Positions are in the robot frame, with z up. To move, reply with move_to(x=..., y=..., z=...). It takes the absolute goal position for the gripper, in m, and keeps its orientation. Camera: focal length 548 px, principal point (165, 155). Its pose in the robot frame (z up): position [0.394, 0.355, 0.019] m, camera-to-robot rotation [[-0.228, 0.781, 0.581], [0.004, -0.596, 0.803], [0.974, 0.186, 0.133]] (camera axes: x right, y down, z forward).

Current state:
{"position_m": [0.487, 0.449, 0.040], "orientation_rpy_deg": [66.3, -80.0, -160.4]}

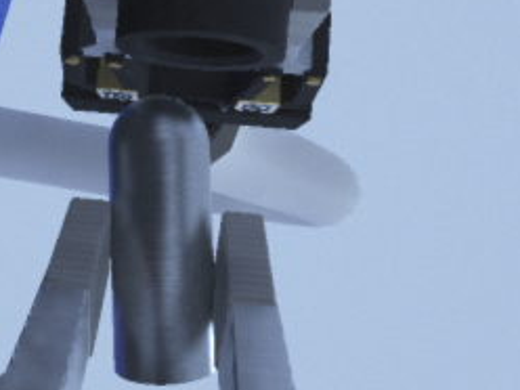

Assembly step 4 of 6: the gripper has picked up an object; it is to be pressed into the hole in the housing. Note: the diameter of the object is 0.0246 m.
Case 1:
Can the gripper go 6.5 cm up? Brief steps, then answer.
Now at [0.487, 0.449, 0.040]
Move by [0.000, 0.000, 0.065]
x: 0.487 + 0.000 = 0.487
y: 0.449 + 0.000 = 0.449
z: 0.040 + 0.065 = 0.105
Answer: move_to(x=0.487, y=0.449, z=0.105)
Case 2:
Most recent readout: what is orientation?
[66.3, -80.0, -160.4]
